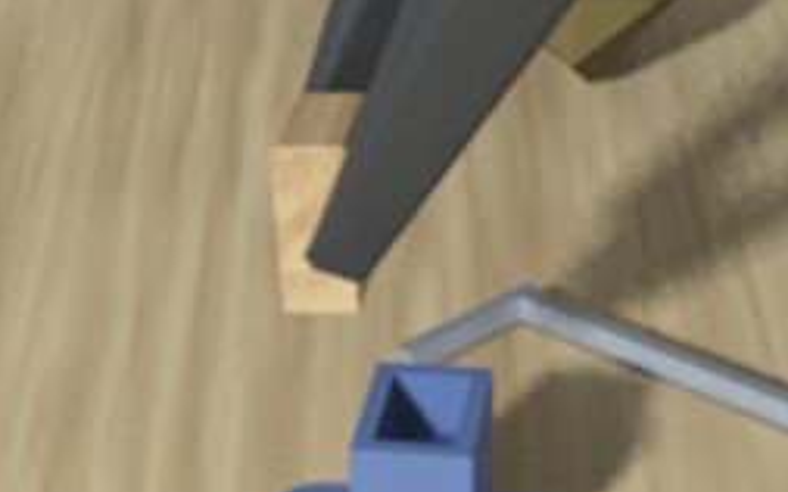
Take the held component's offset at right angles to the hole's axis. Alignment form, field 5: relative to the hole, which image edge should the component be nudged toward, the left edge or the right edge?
Right edge
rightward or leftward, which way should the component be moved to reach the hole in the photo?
rightward
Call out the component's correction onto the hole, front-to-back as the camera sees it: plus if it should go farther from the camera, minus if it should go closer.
-10.4 mm
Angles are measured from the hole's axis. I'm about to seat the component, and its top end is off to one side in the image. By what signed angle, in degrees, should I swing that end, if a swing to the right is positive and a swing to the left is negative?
3°
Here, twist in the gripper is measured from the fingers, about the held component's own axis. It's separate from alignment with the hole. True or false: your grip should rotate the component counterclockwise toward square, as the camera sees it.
True
